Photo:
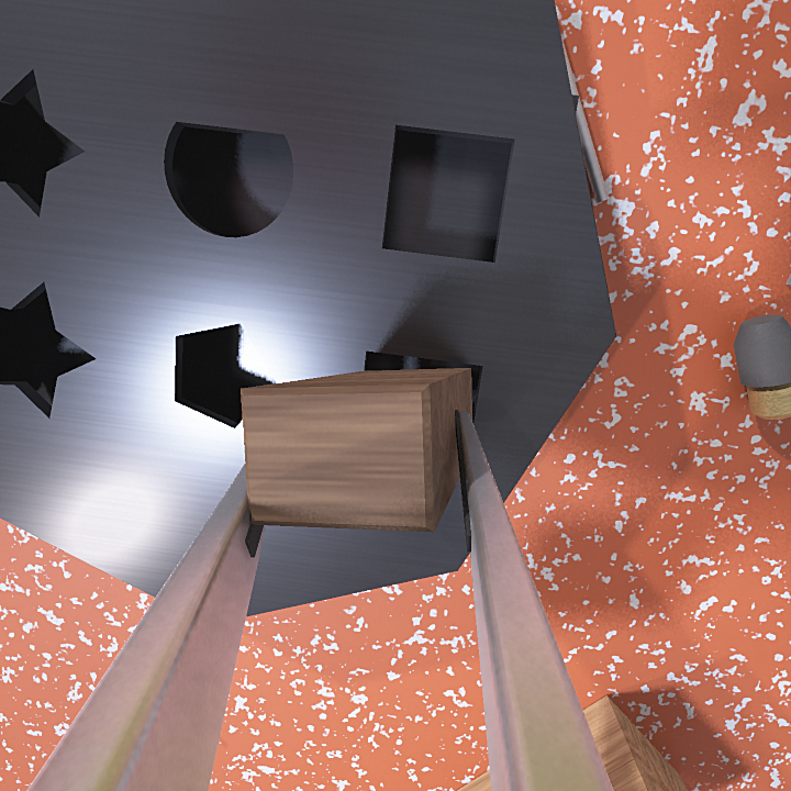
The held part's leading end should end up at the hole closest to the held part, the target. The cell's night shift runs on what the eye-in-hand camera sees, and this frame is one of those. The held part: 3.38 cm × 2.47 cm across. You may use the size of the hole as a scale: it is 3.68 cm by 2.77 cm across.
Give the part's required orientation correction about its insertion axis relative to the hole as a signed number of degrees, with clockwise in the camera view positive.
10°

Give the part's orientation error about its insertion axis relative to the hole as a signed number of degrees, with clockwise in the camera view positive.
-10°

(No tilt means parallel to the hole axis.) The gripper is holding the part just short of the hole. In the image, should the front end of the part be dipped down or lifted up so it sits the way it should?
up

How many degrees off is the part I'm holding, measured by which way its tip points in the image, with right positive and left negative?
10°

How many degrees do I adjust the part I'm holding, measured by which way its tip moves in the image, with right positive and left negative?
-10°

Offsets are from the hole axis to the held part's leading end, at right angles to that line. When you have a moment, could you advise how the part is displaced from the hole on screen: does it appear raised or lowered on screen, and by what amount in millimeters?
Lowered, 1 mm

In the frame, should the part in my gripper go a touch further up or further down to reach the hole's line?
up

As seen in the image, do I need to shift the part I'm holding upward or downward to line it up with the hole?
upward
